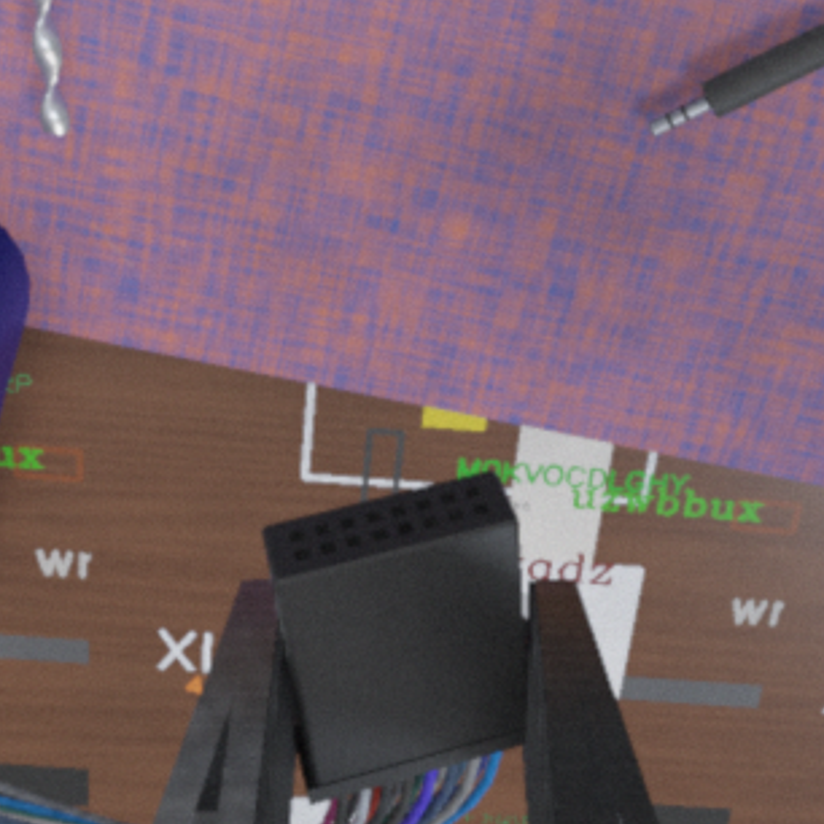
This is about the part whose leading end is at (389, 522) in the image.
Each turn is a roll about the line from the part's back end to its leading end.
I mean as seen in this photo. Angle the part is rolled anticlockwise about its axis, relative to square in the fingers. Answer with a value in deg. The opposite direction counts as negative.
+15

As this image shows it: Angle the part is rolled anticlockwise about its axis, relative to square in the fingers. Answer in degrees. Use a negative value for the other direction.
+15

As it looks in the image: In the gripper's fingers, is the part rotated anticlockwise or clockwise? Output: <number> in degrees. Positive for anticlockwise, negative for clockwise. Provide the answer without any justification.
+15

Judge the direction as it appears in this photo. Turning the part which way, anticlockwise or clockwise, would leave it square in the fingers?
clockwise
